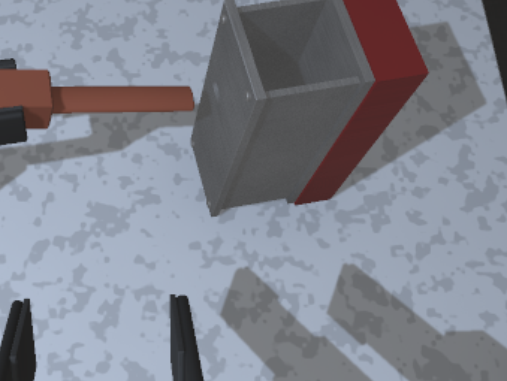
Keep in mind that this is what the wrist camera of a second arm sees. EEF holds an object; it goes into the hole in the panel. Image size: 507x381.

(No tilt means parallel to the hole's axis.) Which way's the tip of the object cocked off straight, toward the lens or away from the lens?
Away

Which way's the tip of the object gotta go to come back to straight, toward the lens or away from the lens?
Toward

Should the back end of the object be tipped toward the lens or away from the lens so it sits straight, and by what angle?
Away from the lens, 9°

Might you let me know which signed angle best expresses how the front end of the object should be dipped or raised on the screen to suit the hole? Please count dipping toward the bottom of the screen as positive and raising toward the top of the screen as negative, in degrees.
-8°
